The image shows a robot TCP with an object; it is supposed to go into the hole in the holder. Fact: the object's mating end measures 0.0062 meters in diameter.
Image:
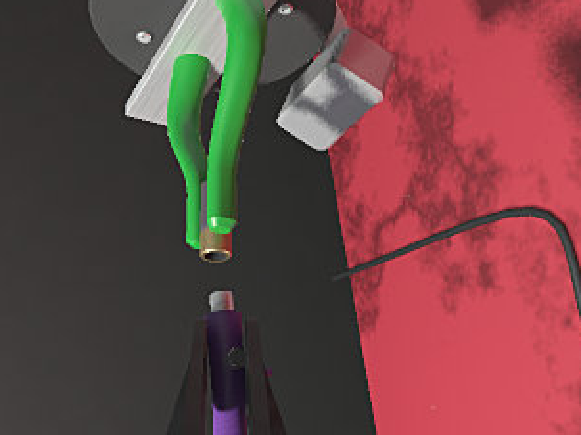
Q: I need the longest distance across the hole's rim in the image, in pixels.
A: 23
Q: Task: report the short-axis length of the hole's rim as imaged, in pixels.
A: 9
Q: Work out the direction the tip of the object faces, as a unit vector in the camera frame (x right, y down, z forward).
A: [-0.08, -0.90, 0.44]
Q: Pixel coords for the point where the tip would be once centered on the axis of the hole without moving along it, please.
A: (215, 302)
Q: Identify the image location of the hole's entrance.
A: (215, 256)
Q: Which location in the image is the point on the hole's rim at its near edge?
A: (215, 252)
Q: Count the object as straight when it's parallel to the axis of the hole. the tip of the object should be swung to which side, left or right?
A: right
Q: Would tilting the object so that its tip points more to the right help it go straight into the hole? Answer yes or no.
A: yes
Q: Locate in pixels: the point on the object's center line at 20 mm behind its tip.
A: (226, 367)
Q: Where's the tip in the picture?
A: (221, 294)
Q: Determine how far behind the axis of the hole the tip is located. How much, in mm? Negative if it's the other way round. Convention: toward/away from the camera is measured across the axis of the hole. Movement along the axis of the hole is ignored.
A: -6
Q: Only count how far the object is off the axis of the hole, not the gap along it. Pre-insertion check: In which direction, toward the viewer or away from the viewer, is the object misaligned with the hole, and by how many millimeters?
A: Toward the viewer, 6 mm
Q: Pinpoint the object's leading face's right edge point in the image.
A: (232, 293)
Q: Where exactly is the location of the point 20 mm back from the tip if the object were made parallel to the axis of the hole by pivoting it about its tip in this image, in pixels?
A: (220, 367)
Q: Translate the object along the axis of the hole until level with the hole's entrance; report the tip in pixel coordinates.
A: (221, 247)
